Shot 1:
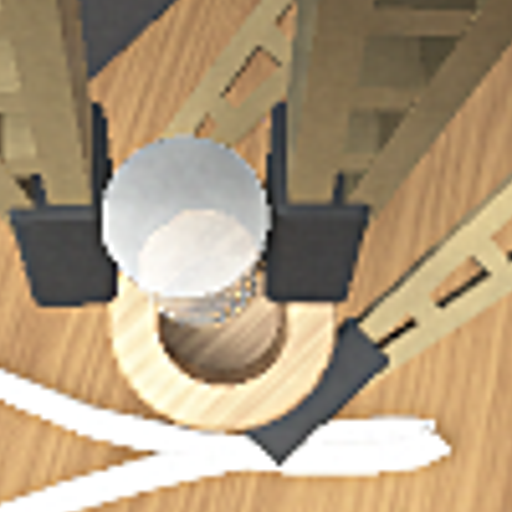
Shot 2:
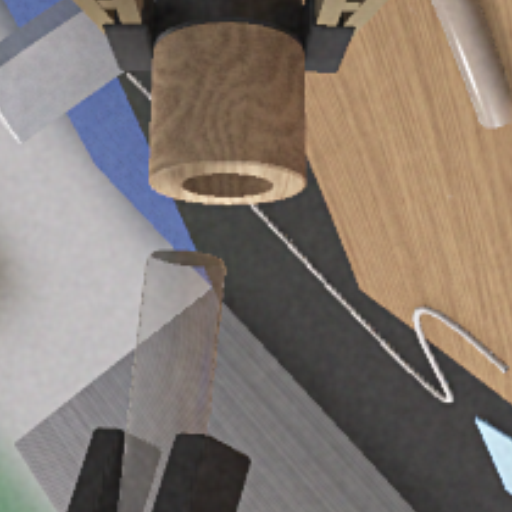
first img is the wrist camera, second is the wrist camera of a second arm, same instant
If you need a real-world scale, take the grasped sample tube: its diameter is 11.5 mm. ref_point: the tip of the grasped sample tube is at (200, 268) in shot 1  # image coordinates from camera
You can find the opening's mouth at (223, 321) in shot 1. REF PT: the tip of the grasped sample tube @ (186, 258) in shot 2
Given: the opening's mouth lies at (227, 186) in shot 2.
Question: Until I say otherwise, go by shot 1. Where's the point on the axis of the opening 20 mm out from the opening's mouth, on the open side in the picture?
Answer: (227, 332)
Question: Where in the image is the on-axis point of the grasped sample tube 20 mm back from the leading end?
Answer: (194, 249)
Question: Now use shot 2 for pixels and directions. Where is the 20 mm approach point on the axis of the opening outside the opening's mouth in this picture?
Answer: (226, 319)
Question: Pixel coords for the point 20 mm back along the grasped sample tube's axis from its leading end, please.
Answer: (170, 397)
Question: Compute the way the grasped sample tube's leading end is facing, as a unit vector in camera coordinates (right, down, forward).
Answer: [0.10, -0.99, 0.10]
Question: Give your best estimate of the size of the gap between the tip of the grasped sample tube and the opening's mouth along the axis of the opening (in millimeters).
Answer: 11.5
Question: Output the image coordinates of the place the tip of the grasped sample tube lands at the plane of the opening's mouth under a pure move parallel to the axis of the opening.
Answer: (187, 181)
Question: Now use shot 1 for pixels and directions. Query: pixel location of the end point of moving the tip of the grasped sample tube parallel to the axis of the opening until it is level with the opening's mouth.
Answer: (199, 266)
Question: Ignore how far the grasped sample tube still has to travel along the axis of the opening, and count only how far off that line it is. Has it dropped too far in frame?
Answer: No
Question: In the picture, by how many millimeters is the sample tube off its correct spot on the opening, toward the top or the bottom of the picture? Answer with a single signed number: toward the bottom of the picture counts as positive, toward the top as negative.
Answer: -5.7 mm
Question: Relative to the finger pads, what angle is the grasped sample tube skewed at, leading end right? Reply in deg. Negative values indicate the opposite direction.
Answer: +2
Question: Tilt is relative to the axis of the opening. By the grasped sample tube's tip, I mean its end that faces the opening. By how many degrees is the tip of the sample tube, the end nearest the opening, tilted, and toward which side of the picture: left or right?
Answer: 2° to the right
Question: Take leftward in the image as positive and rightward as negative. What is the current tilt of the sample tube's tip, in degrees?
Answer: -2°
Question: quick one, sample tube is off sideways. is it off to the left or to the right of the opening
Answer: to the left
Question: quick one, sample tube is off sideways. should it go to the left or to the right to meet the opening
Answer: to the right
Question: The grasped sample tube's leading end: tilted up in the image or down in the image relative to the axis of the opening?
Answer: down
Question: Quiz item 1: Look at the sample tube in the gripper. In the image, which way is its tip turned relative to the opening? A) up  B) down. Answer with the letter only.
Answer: B
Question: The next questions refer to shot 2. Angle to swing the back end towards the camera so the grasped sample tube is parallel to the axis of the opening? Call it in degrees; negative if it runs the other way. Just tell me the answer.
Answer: -3
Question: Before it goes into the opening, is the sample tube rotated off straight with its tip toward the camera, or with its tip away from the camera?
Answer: It's rotated with its tip away from the camera.
